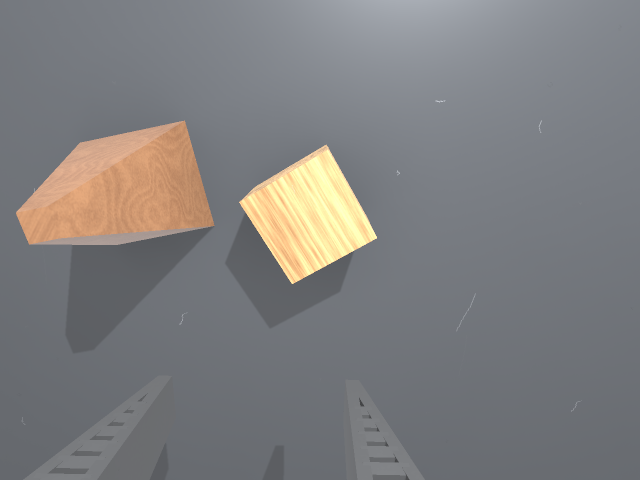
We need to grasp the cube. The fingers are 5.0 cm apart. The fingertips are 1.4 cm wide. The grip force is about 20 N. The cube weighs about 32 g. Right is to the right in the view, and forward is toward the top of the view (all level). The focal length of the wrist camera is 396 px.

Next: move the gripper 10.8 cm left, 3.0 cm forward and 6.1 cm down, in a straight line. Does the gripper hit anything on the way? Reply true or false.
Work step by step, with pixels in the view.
Path of the gripper's tip: (259, 398) to (20, 241)
Height above the table: 8.3 cm to 2.2 cm
After 11.0 cm, a finger hits the pyramid at (104, 241).
Answer: true

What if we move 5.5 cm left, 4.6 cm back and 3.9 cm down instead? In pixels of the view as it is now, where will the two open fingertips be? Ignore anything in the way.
(88, 429) and (207, 431)

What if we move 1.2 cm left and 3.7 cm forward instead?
(116, 281) and (303, 285)

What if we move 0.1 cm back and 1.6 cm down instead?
(191, 368) and (341, 371)

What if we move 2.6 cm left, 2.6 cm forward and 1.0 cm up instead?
(45, 335) and (244, 340)
